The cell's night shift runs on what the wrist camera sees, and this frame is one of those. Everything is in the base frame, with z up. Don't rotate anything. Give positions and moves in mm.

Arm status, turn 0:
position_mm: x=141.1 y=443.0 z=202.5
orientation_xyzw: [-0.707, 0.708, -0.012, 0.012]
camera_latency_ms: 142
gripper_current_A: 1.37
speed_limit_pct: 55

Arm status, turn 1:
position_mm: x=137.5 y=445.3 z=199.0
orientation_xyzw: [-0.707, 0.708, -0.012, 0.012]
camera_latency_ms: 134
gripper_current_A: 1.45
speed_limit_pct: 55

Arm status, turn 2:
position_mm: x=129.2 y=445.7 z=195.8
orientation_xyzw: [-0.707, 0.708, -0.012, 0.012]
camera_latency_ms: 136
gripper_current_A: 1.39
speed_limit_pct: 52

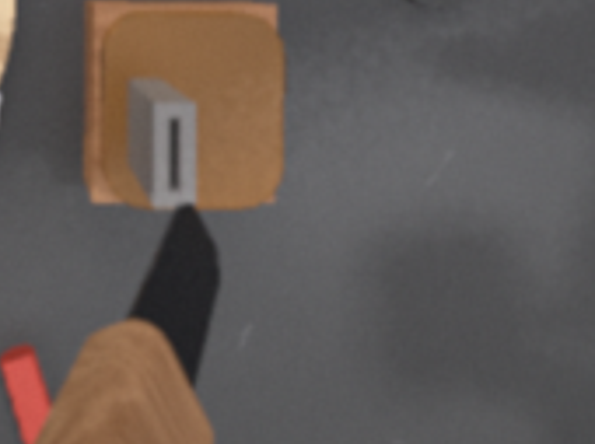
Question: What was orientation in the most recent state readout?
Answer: [-0.707, 0.708, -0.012, 0.012]
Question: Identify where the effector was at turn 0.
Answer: x=141.1 y=443.0 z=202.5
